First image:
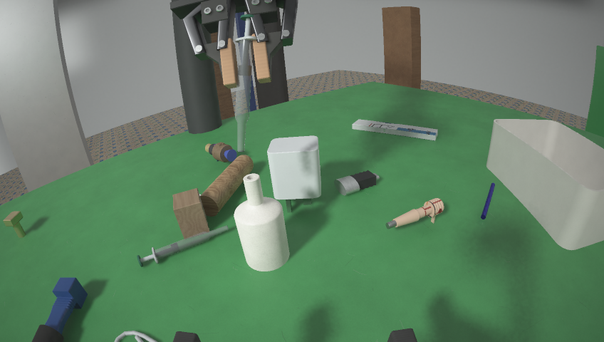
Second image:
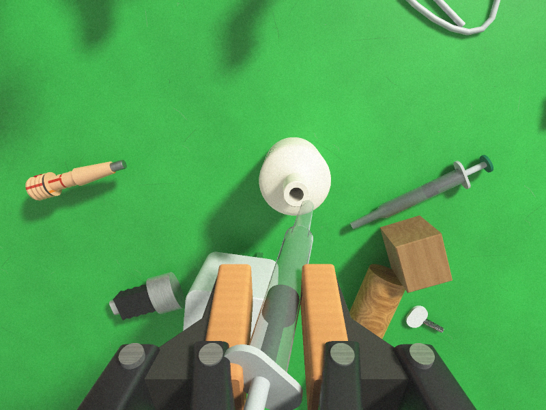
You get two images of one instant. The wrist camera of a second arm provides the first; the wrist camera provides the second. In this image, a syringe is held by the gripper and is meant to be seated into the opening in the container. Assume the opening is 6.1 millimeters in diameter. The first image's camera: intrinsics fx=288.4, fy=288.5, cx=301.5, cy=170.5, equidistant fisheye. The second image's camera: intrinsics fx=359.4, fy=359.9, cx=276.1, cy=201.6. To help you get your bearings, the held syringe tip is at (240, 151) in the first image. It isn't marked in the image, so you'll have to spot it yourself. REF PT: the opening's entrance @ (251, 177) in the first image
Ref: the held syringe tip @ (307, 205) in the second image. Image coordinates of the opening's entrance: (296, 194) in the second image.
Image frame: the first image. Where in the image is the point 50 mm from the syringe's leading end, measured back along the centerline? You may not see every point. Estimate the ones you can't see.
(244, 73)

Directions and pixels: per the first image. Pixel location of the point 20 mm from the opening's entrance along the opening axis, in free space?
(246, 150)

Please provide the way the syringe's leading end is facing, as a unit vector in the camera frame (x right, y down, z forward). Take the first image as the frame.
[-0.07, 0.97, 0.23]

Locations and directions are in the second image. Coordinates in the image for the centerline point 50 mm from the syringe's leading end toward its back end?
(282, 300)

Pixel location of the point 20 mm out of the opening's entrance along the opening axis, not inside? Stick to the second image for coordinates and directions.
(297, 207)

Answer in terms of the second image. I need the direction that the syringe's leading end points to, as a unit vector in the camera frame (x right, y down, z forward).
[0.20, -0.46, 0.87]

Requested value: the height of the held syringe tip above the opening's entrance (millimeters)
19.9 mm

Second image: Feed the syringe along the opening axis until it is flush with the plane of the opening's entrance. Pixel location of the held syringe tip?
(304, 193)

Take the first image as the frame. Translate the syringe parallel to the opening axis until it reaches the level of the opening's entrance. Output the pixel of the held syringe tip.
(246, 178)

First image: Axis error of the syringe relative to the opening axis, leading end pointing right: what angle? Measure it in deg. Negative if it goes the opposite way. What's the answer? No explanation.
-12

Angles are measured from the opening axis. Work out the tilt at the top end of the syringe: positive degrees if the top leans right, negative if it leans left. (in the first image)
+12°

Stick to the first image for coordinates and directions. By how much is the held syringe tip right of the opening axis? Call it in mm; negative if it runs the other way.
-3.6

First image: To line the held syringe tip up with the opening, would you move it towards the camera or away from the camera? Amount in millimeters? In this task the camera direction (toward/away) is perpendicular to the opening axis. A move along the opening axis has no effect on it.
away, 0.1 mm

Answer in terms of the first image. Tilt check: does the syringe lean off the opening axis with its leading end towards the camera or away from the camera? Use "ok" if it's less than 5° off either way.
towards

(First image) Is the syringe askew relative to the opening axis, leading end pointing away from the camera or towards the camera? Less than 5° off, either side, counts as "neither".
towards

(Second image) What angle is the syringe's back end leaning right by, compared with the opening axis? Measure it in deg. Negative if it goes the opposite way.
-10

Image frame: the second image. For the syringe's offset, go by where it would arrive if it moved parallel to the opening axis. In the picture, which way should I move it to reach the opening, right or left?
left

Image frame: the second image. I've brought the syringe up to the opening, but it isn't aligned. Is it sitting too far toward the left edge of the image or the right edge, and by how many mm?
The right edge, 3.5 mm

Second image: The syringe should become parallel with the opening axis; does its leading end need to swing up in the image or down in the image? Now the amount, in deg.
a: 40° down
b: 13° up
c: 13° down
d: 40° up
c

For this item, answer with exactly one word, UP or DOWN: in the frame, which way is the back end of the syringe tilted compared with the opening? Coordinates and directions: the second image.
DOWN
